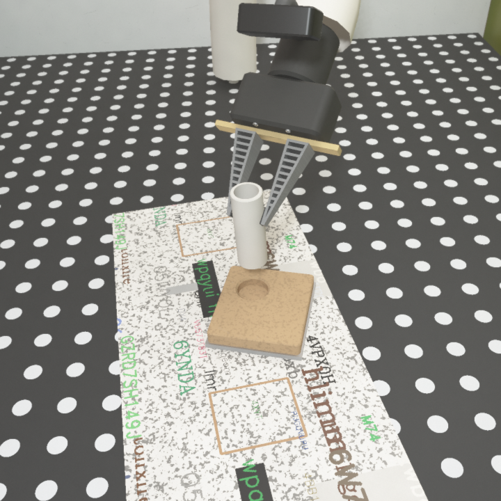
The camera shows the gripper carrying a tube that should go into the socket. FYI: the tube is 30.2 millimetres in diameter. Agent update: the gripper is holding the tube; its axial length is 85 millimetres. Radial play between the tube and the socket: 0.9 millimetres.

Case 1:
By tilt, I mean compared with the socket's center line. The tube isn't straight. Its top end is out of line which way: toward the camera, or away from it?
toward
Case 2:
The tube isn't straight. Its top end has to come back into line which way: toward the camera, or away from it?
away
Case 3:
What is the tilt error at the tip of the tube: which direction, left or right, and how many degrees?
Right, 2°
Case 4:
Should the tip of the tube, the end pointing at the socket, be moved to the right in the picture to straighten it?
No
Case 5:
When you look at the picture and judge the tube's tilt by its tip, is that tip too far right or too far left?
The tip is too far right.
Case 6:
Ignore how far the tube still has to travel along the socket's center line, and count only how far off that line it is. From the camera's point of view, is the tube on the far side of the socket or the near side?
The far side
